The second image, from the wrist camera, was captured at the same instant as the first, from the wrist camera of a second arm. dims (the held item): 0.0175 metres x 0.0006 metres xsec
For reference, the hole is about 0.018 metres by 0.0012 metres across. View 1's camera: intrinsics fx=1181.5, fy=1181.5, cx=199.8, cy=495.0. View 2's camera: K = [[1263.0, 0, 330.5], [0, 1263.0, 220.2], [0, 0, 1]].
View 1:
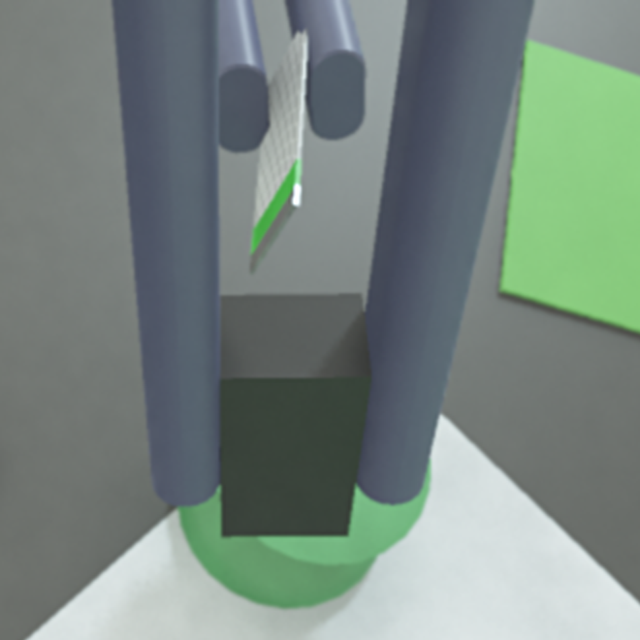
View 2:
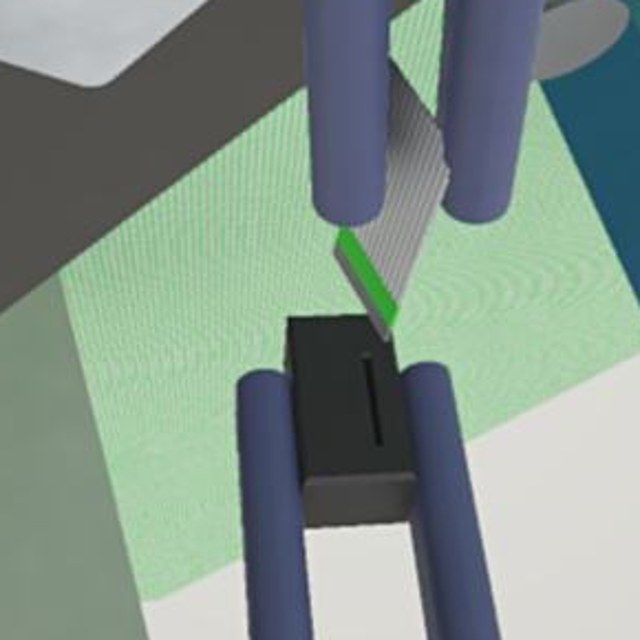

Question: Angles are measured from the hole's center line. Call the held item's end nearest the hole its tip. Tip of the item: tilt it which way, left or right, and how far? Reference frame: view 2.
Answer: 6.1° to the right
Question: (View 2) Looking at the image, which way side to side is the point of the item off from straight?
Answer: Left
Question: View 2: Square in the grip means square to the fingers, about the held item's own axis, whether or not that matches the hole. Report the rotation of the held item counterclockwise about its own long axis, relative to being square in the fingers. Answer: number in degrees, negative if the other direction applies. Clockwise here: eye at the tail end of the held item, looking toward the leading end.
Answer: 26.8
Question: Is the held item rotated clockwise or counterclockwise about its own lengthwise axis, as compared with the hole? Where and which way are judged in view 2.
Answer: counterclockwise
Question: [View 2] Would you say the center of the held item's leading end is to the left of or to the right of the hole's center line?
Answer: left
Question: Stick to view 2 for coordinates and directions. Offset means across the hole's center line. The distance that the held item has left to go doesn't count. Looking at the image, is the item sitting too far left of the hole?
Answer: Yes
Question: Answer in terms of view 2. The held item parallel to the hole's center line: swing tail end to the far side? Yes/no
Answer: yes
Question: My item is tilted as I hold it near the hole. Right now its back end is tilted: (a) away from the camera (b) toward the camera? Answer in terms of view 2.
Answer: b
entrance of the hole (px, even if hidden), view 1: (312, 369)
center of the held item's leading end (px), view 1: (272, 240)
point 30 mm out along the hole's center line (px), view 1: (302, 230)
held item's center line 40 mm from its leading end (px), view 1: (285, 73)
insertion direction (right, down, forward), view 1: [0.00, 0.80, -0.60]
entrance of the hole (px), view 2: (372, 398)
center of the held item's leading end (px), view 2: (359, 296)
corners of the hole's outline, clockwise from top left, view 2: (363, 355), (369, 355), (383, 443), (375, 444)
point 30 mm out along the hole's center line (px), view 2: (390, 290)
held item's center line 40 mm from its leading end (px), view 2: (414, 129)
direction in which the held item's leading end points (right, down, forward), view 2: [-0.16, 0.59, 0.79]
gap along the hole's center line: 28.3 mm
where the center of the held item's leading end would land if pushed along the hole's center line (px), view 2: (345, 397)
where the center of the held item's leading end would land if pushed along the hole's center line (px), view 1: (279, 371)
